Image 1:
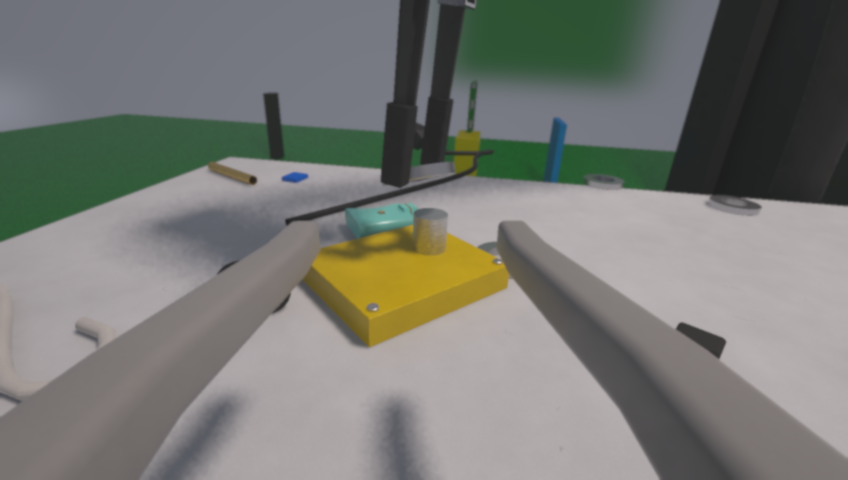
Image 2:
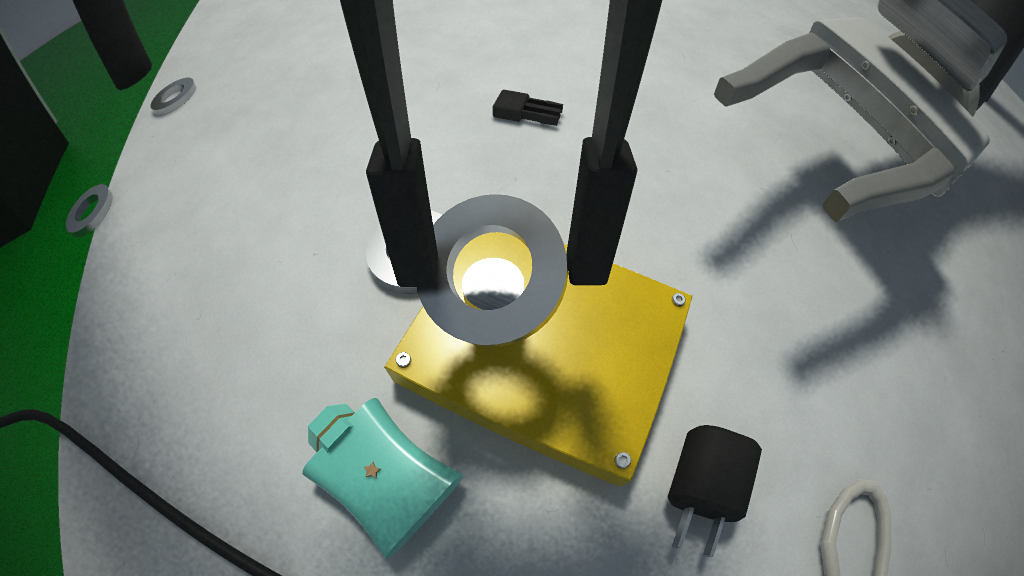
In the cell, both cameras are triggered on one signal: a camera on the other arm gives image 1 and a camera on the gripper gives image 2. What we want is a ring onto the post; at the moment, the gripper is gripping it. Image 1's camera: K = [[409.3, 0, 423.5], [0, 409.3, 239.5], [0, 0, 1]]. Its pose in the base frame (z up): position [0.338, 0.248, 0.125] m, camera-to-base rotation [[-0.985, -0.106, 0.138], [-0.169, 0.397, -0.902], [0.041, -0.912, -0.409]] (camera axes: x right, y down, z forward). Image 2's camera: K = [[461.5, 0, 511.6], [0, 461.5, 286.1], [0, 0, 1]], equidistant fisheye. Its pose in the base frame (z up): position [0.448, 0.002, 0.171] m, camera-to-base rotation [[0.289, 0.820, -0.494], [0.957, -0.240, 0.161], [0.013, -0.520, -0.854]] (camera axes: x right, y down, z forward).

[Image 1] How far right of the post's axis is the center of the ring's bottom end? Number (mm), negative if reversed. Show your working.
Bottom at (419, 180), post at (430, 213)
Gap along the axis ≈ 19.5 mm
Pushed straight on, it lands at (417, 211)
Its miss has a component of 12.9 px left
Scale that way ≈ 1.67 px/mm
Offset = 12.9 / 1.67 = 7.7 mm
=> -7.7
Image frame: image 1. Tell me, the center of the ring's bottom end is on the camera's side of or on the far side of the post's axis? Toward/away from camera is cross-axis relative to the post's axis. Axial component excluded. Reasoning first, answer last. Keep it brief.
Image 1: bottom at (419, 180), post at (430, 213)
Image 2: bottom at (493, 272), post at (493, 283)
Let g be the gap along the axis, d the offset away from image 1's camera, and s the offset to the right in image 1
s ≈ -7.7 mm
In image 1 it looks 19.3 mm out along the axis: 0.94 g + 0.35 d + 0.01 s = 19.3
In image 2 it looks 0.2 mm across the axis (right is positive): -0.92 d - 0.38 s = 0.2
Solving: g = 19.5 mm, d = 3.0 mm
=> far side
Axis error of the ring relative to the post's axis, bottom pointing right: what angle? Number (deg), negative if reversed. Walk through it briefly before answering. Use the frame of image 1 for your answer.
Bottom at (419, 180)
10 mm back along its center line: (416, 162)
If it were straight, that would be at (419, 163)
The difference has a component of 3.7 px left
At about 1.73 px/mm, that's 3.7 / 1.73 = 2.1 mm
Its top leans asin(2.1 / 10) = 12° that way, so its bottom points right
=> +12
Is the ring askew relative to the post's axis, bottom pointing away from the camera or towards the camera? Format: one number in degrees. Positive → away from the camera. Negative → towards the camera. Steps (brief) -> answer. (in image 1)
If it were straight, the ring would be seen about 74° from end-on
It's seen about 93° from end-on
Its top leans 93 - 74 = 19° away from the camera, so its bottom points towards the camera
=> -19
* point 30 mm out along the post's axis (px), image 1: (433, 164)
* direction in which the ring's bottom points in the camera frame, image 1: [0.17, 0.98, 0.10]
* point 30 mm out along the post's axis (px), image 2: (490, 227)
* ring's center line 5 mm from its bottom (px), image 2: (489, 267)
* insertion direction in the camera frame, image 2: [-0.01, 0.52, 0.85]
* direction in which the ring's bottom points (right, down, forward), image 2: [0.17, 0.21, 0.96]
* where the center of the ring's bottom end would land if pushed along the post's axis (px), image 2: (494, 305)
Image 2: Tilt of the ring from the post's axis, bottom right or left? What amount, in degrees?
right, 12°
